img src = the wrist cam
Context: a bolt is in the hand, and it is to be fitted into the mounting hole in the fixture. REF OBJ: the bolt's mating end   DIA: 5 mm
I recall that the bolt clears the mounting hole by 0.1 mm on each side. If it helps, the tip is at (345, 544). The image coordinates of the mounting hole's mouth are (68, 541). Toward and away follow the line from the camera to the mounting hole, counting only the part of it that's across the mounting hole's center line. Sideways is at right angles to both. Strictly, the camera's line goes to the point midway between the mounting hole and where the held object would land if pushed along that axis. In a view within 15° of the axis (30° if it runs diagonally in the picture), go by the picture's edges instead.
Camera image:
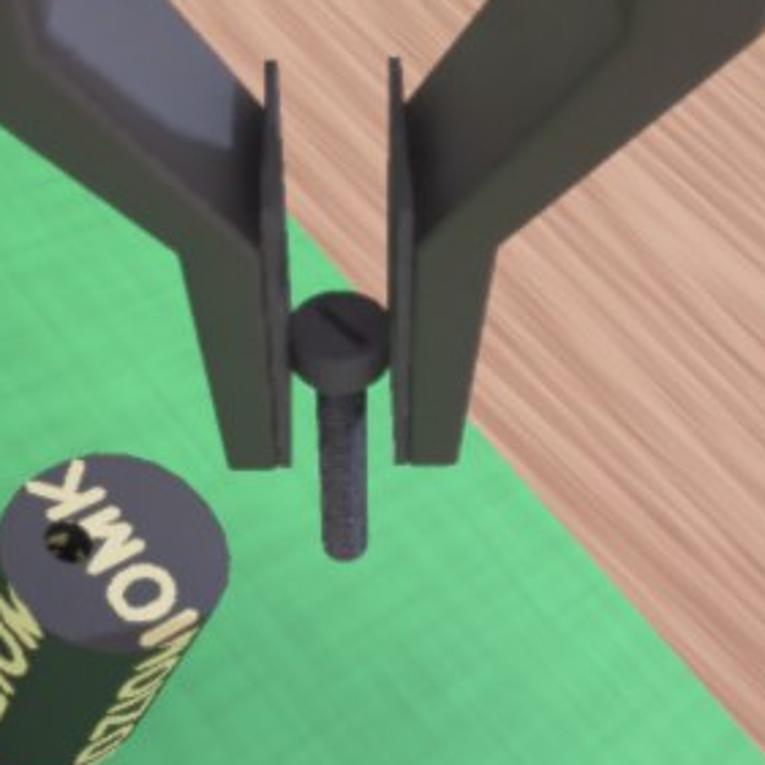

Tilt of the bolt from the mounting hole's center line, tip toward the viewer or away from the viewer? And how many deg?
Away, 11°

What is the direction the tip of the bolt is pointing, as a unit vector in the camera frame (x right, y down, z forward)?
[0.02, 0.68, 0.73]

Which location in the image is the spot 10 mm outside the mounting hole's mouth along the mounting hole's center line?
(96, 488)

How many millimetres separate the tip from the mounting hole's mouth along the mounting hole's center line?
11.0 mm

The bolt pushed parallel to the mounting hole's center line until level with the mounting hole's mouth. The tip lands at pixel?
(305, 597)

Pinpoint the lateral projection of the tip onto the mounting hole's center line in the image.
(98, 482)

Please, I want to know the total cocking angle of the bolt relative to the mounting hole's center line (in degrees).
24°
